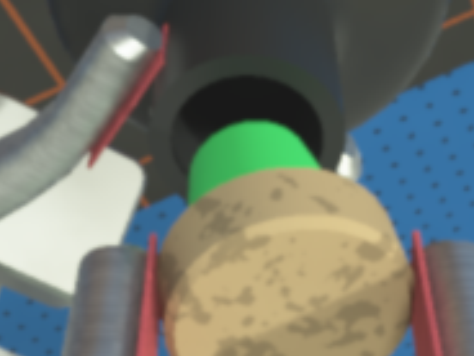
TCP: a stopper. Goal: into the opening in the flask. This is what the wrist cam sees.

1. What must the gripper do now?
Swing the stopper's rear end 10° left, pivoting on its leading end. Move the stopper 2 mm to the far side. Then guide it straight in.
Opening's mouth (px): [247, 141]
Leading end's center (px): [249, 173]
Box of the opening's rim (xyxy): [171, 75, 323, 202]
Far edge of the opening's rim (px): [246, 202]
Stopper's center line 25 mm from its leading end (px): [288, 306]
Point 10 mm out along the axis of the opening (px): [246, 186]
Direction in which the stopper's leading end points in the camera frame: [-0.16, -0.60, 0.79]
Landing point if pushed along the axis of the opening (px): [249, 129]
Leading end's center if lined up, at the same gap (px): [246, 185]
